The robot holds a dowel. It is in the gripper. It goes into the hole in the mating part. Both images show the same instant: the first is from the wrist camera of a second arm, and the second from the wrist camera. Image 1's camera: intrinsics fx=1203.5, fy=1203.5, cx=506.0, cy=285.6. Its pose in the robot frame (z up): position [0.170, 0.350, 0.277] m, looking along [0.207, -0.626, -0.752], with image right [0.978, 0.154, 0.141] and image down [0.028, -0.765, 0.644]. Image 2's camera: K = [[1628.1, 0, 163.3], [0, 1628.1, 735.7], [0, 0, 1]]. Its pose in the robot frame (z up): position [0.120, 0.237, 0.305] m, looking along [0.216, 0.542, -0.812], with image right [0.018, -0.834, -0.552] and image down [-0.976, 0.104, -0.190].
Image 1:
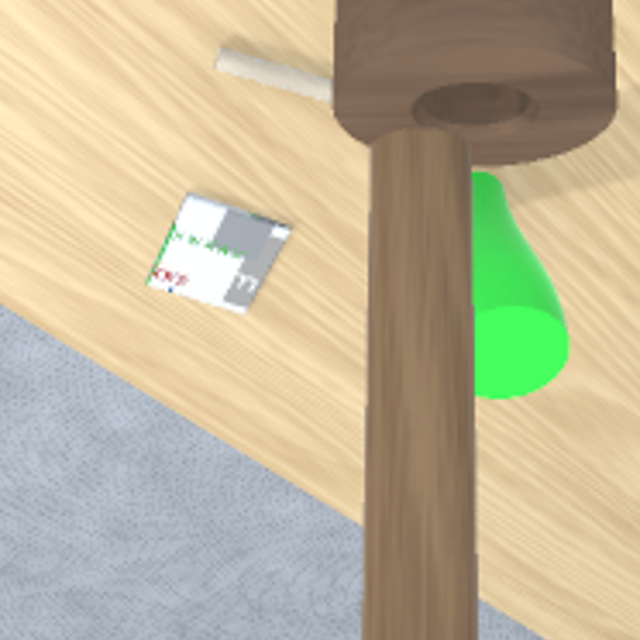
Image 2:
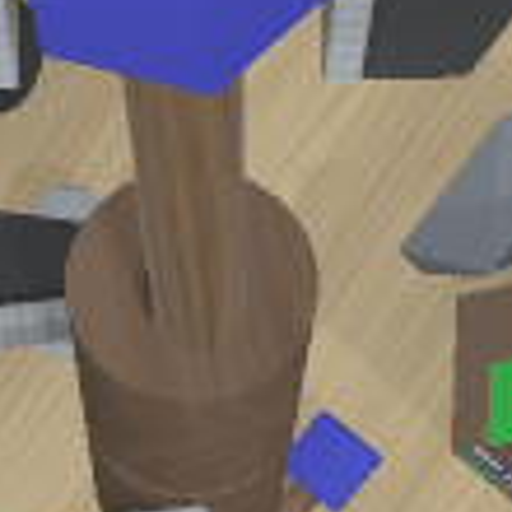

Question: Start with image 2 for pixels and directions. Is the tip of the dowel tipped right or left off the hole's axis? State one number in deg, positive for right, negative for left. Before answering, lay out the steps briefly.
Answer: Tip at (199, 309)
30 mm back along its center line: (183, 89)
If it were straight, that would be at (204, 88)
The difference has a component of 20.8 px left
At about 16.2 px/mm, that's 20.8 / 16.2 = 1.3 mm
Its tail end leans asin(1.3 / 30) = 2° that way, so its tip points right
Final answer: 2
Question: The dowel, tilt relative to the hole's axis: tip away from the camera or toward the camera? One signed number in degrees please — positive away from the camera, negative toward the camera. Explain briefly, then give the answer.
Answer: If it were straight, the dowel would be seen about 26° from end-on
It's seen about 26° from end-on
Its tail end leans 26 - 26 = 0°
Final answer: 0
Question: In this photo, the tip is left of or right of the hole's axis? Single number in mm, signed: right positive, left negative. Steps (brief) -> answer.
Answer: Tip at (199, 309), hole at (191, 282)
Gap along the axis ≈ 3.2 mm
Pushed straight in, it lands at (199, 326)
Its miss has a component of 8.4 px right
Scale that way ≈ 12.21 px/mm
Offset = 8.4 / 12.21 = 0.7 mm
Final answer: 0.7
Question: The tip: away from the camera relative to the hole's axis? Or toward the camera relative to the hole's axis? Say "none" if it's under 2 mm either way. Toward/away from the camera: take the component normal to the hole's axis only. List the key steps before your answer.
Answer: Image 2: tip at (199, 309), hole at (191, 282)
Image 1: tip at (421, 151), hole at (475, 112)
Let g be the gap along the axis, d the offset away from image 2's camera, and s the offset to the right in image 2
s ≈ 0.7 mm
In image 2 it looks -2.1 mm out along the axis: 0.45 g + 0.89 d = -2.1
In image 1 it looks 2.8 mm out along the axis: 0.9 g + 0.08 d + 0.42 s = 2.8
Solving: g = 3.1 mm, d = -3.9 mm
Final answer: Toward
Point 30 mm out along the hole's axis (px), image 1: (478, 525)
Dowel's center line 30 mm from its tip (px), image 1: (420, 573)
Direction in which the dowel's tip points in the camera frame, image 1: [-0.02, -0.94, 0.34]
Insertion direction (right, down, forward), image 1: [-0.02, -0.95, 0.30]
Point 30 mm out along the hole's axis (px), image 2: (193, 62)
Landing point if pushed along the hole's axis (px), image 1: (421, 111)
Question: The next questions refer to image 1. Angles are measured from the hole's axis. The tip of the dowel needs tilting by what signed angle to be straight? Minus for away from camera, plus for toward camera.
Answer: +2°
